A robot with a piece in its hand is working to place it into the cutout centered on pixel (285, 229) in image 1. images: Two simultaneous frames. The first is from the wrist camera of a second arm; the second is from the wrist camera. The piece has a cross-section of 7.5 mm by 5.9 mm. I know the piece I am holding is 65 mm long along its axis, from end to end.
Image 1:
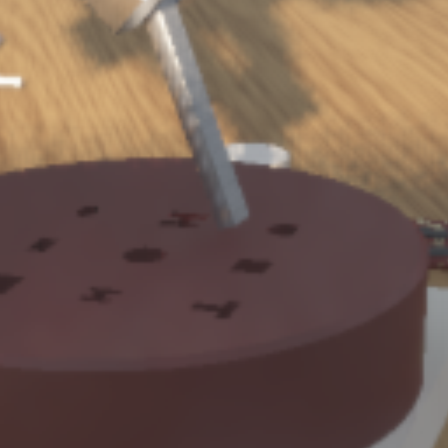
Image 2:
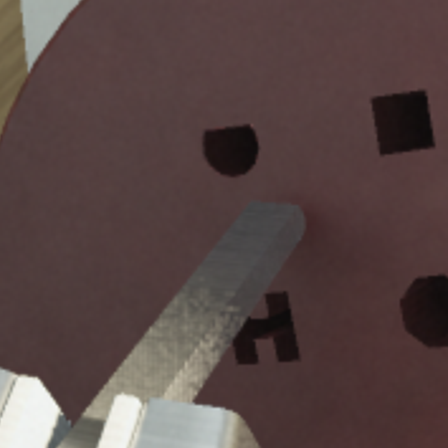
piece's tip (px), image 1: (234, 222)
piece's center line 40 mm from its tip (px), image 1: (171, 41)
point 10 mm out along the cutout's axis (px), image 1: (285, 184)
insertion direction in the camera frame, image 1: [0.04, 0.90, 0.43]
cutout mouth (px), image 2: (229, 146)
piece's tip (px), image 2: (276, 218)
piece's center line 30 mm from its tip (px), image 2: (182, 347)
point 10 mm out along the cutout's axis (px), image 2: (194, 150)
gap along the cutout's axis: 2.8 mm
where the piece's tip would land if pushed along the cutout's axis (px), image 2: (285, 216)
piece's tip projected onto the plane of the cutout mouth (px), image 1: (234, 234)

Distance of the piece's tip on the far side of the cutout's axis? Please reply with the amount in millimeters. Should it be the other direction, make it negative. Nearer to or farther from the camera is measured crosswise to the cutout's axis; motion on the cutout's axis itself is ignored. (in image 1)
-2.8

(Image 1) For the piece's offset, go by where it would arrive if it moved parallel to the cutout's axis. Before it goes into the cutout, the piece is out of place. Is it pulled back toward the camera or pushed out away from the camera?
Pulled back

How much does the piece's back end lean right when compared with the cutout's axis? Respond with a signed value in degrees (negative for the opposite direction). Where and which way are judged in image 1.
-19

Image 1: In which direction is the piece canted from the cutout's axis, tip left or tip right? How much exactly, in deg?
right, 19°

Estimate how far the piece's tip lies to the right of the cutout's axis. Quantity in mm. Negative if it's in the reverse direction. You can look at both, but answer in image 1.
-10.9

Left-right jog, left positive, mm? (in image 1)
-10.9 mm

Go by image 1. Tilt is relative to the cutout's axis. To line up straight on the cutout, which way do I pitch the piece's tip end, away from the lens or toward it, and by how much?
Away from the lens, 8°

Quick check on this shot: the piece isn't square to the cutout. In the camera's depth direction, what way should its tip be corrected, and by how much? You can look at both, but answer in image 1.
Away from the camera, 8°

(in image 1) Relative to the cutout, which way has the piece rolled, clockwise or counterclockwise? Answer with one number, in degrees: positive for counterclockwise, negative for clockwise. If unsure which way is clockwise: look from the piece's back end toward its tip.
-11
